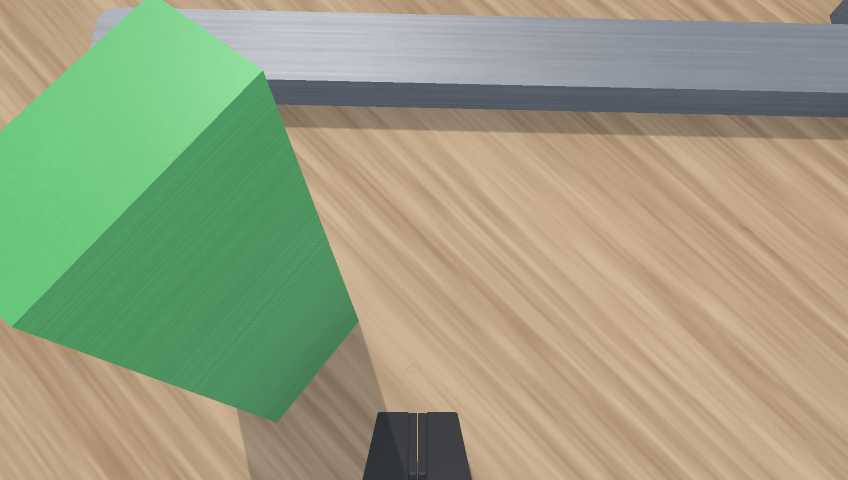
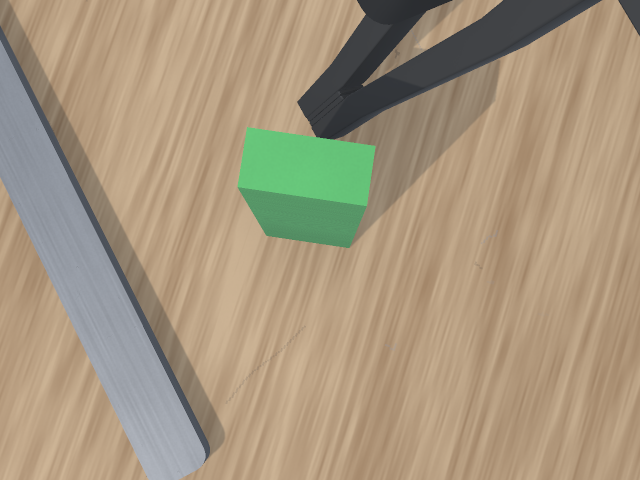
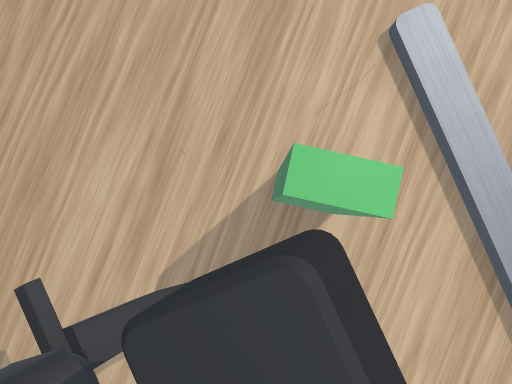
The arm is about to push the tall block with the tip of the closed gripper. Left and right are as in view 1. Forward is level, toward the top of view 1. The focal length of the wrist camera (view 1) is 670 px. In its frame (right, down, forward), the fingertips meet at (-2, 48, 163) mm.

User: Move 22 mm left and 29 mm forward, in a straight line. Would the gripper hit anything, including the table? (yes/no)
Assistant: yes

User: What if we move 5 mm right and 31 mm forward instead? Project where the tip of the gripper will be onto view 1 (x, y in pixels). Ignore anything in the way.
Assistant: (438, 312)

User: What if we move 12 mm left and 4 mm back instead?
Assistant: (368, 453)
